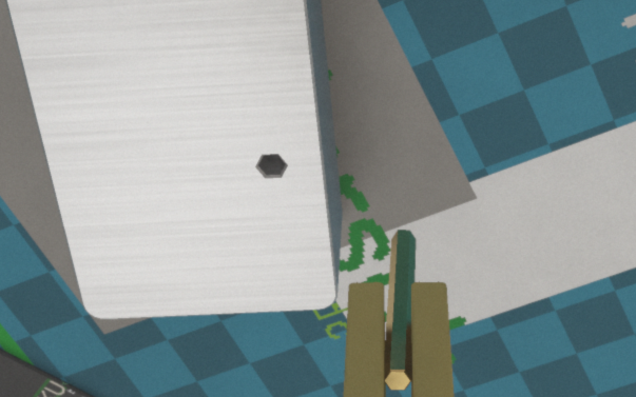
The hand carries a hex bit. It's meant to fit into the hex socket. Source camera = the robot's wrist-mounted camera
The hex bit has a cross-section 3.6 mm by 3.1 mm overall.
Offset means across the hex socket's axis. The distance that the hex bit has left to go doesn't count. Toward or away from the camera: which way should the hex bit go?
Toward the camera
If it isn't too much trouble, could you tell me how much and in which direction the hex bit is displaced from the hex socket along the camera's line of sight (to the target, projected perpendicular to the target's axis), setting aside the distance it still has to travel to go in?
0.9 mm away from the camera
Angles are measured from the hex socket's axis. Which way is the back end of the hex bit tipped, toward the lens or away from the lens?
Toward the lens
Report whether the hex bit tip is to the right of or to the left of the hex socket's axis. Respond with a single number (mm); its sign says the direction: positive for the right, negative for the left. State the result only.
20.8
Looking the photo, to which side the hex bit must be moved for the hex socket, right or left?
Left
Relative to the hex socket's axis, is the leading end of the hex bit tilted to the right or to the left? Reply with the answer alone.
Right
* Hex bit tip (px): (403, 238)
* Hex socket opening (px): (271, 166)
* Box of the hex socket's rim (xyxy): [258, 155, 284, 176]
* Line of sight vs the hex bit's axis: 32 degrees
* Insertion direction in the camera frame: [0.01, -0.52, 0.86]
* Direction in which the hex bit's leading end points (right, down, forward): [0.05, -0.44, 0.90]
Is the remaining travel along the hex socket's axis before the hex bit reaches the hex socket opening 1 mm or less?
No
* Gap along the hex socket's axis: 15.4 mm
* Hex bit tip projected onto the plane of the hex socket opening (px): (402, 179)
